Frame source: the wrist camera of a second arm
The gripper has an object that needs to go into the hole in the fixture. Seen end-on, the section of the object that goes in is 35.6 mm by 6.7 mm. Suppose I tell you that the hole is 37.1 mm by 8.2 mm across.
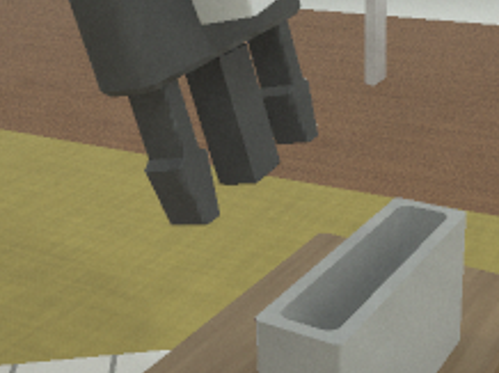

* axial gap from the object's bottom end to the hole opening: 6.8 mm
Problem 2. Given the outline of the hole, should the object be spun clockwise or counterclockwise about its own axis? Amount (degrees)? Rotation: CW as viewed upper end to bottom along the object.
1.3° clockwise
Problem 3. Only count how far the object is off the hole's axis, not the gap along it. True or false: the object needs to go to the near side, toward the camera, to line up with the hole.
True
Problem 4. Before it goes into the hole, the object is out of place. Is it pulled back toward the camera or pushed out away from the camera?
Pushed out
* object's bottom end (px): [251, 175]
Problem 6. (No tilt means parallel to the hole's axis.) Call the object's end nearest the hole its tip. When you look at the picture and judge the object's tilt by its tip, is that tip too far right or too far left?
The tip is too far right.
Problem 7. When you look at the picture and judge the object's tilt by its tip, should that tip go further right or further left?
The tip should go further left.
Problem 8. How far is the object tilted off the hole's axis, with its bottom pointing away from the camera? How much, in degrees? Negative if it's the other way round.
-2.1
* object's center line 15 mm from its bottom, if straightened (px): [246, 79]
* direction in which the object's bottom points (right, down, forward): [0.24, 0.92, 0.30]
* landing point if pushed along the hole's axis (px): [252, 217]
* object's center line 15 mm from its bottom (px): [222, 81]
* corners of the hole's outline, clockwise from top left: [275, 315], [402, 203], [451, 214], [334, 333]
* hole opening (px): [373, 259]
